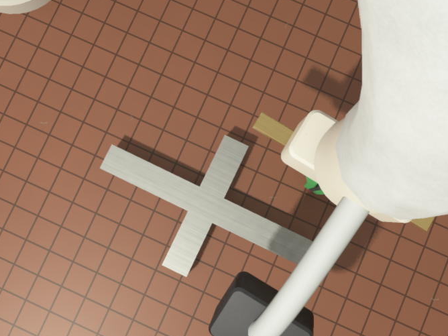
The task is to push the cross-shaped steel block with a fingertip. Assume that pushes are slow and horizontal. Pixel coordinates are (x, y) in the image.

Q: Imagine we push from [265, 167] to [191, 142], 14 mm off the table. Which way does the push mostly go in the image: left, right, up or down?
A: left

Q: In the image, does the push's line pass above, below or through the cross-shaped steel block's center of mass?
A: Above it

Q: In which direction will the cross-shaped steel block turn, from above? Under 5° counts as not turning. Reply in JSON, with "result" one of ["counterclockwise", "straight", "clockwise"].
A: {"result": "counterclockwise"}
